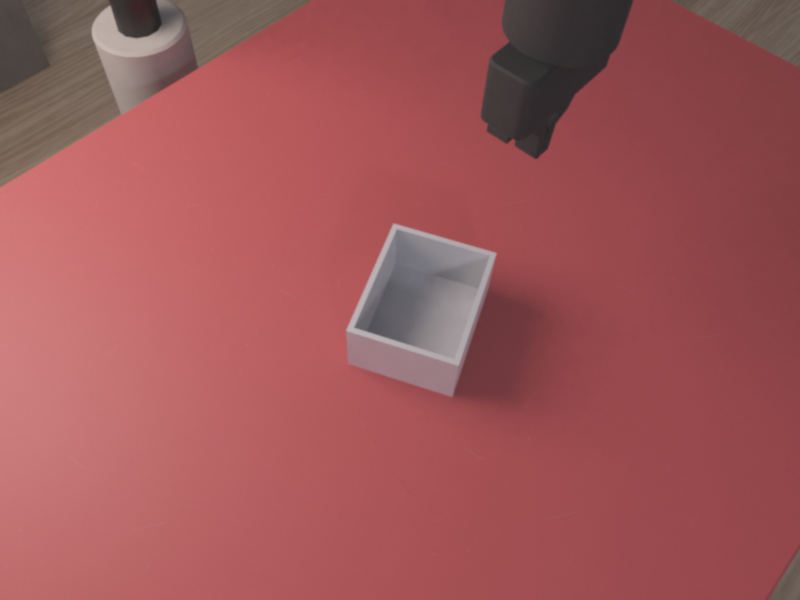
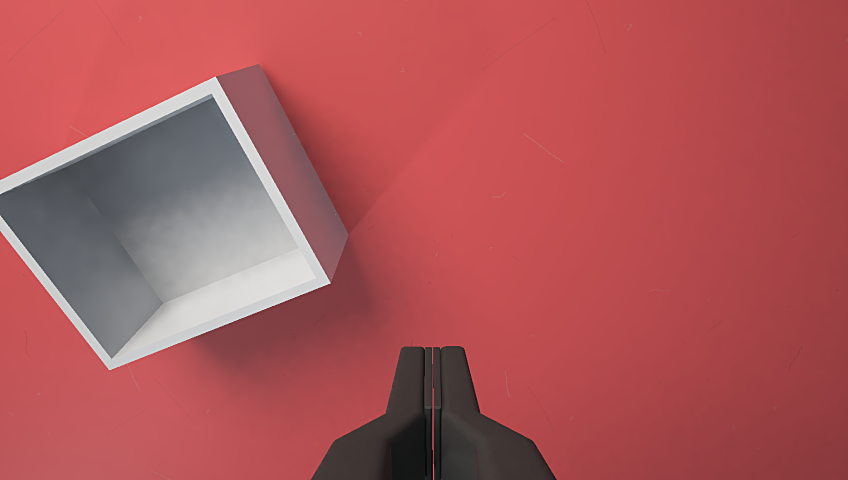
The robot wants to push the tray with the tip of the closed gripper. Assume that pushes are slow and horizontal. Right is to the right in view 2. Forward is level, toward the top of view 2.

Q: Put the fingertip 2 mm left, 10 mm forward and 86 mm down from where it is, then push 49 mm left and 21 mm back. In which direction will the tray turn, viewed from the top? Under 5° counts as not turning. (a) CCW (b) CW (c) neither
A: b
